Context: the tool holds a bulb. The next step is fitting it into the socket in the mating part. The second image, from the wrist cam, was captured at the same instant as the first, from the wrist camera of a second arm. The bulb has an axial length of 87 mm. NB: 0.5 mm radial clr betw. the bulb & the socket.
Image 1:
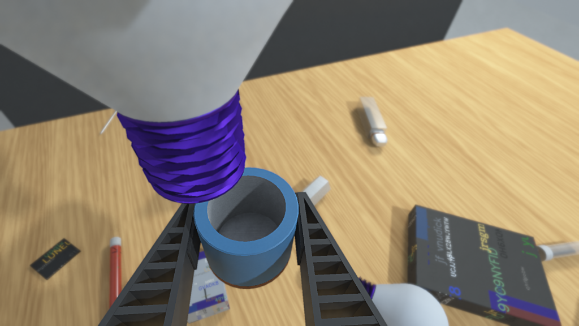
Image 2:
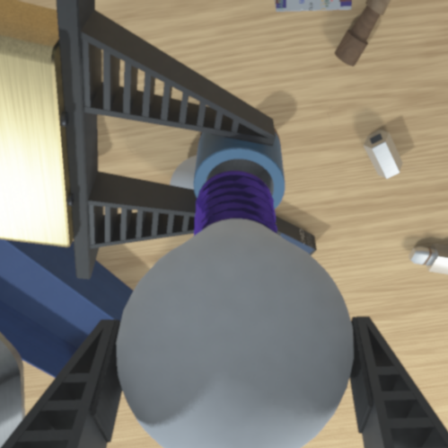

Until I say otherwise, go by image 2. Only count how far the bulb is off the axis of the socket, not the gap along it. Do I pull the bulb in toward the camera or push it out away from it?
Push it out away from the camera, 12 mm.

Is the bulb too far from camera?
No

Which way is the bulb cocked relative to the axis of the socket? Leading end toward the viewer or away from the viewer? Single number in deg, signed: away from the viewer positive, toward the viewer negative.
1

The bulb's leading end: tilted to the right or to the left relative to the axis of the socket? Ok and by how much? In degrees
1 degree left
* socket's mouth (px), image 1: [247, 205]
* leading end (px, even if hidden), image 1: [198, 167]
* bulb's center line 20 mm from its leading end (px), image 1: [182, 106]
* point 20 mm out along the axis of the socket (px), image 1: [244, 167]
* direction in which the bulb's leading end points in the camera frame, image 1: [-0.05, 0.68, 0.73]
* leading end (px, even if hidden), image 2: [235, 201]
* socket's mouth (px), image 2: [239, 188]
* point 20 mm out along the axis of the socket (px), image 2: [239, 220]
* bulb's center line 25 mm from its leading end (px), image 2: [236, 251]
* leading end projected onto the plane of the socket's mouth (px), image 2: [236, 160]
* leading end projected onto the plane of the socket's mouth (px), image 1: [210, 215]

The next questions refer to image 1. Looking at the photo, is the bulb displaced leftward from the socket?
Yes

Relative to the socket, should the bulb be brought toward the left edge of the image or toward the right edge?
It should be brought toward the right edge.
